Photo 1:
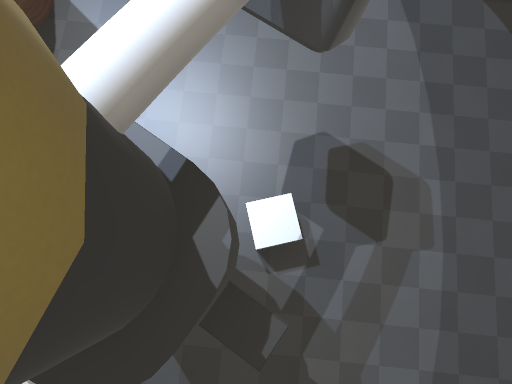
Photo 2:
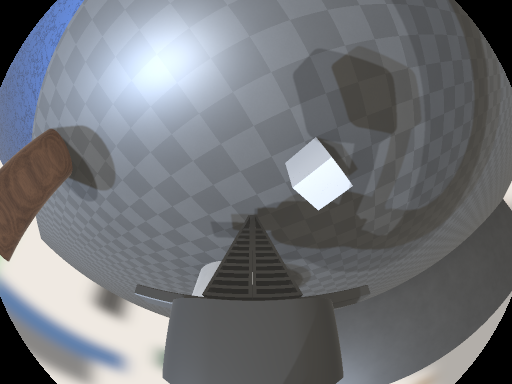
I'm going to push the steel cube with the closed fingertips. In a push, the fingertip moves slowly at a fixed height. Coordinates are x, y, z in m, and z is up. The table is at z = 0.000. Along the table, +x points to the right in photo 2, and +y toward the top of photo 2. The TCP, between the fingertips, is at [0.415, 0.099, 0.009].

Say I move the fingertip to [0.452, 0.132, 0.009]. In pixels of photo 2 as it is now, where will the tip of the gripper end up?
[317, 178]

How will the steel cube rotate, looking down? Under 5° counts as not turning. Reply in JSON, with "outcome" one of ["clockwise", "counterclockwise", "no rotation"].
{"outcome": "counterclockwise"}

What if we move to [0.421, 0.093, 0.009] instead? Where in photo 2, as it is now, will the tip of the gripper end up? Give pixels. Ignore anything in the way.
[262, 225]
